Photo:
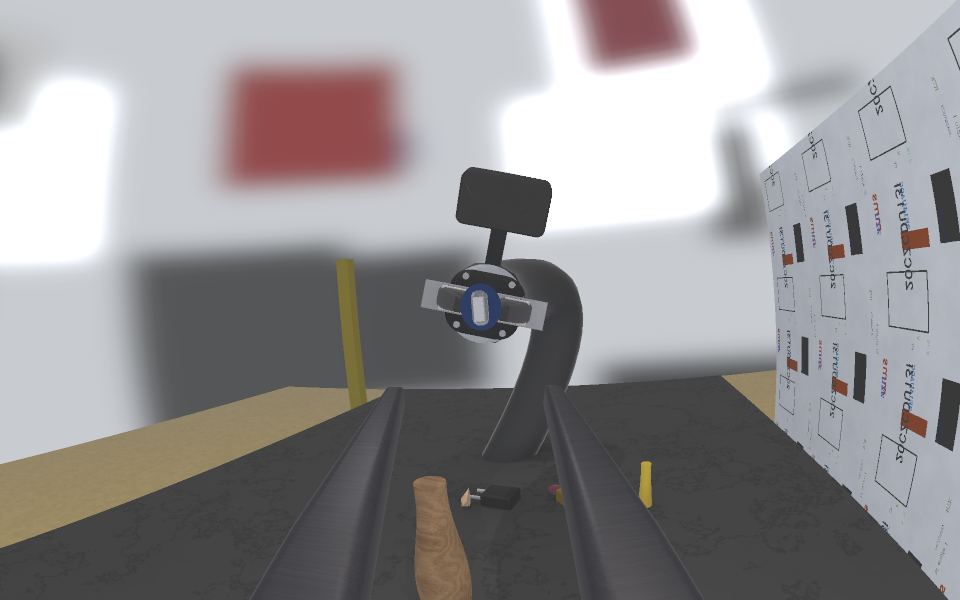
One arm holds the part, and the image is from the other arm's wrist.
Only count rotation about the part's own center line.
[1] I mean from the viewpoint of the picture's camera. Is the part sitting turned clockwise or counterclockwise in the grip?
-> counterclockwise
